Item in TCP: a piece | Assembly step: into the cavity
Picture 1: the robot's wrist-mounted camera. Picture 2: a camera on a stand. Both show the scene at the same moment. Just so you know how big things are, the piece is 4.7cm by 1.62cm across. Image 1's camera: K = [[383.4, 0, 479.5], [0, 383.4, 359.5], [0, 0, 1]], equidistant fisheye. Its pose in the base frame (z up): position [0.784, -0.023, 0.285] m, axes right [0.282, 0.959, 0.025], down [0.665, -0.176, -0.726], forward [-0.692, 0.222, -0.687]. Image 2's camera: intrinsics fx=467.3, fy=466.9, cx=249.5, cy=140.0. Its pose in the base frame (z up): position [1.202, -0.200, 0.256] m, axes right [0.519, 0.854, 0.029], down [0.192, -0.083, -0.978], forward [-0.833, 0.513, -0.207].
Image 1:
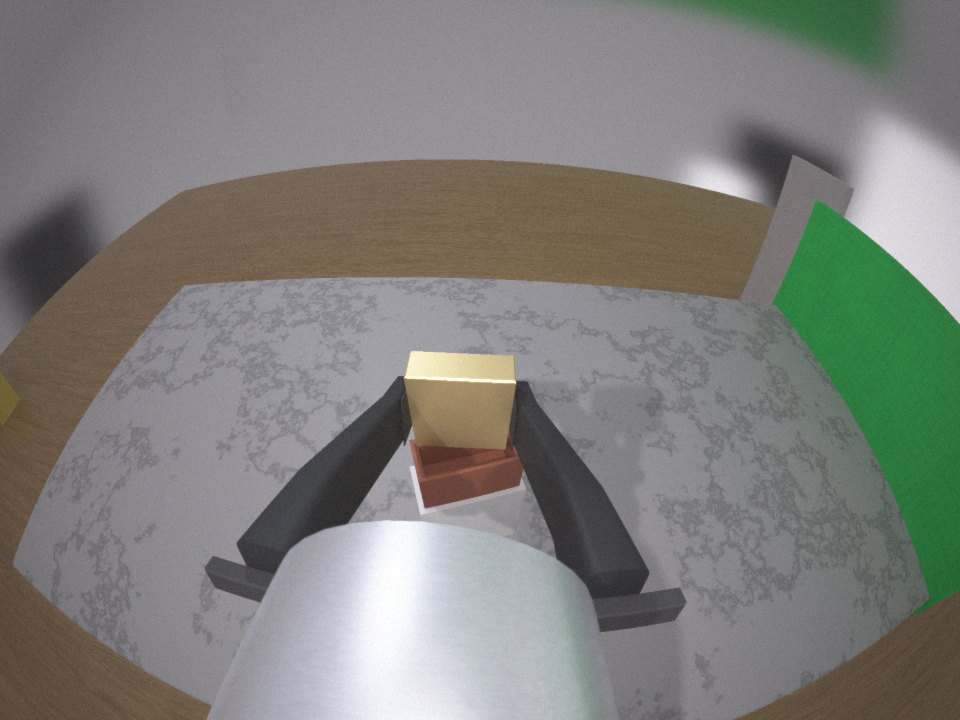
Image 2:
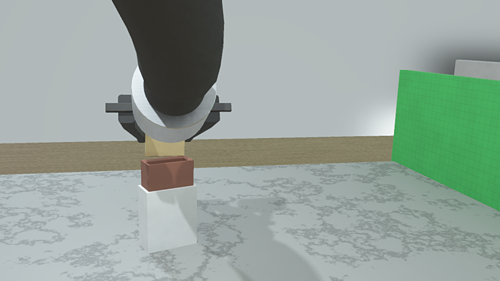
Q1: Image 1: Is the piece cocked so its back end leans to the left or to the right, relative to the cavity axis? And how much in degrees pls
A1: 0°
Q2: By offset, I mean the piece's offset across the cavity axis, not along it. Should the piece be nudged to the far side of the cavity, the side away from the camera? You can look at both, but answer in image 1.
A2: No
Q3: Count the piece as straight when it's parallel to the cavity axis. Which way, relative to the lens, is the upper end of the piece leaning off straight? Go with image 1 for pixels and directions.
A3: Toward the lens
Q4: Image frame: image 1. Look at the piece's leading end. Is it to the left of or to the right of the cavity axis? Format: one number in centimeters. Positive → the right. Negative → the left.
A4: -0.27
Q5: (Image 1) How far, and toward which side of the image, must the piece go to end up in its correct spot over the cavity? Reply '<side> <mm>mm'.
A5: right 2.7mm
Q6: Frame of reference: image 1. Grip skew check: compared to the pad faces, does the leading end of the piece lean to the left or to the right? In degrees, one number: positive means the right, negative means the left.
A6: -1
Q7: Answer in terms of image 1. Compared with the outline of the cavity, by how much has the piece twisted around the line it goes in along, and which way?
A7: Clockwise, 18°.
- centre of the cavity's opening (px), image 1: (466, 449)
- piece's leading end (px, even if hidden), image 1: (461, 435)
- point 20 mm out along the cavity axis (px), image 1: (466, 427)
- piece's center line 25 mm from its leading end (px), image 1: (461, 407)
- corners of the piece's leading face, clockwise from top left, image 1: (421, 422), (503, 426), (503, 448), (417, 444)
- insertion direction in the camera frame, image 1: [-0.03, 0.73, 0.69]
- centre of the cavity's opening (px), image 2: (167, 160)
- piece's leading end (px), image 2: (164, 154)
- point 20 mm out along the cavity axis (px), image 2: (167, 144)
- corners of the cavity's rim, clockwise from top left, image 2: (144, 160), (183, 156), (189, 159), (150, 164)
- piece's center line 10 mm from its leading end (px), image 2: (164, 146)
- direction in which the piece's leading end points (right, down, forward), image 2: [-0.05, 0.97, 0.24]
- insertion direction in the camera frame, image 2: [-0.03, 0.98, 0.21]
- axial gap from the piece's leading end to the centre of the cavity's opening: 0.57 cm
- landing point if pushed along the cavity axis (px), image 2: (164, 159)
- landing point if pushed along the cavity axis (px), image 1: (461, 441)
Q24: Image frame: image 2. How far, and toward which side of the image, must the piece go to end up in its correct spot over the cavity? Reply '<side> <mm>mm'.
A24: right 3.3mm
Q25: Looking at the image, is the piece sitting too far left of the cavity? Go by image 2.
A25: Yes
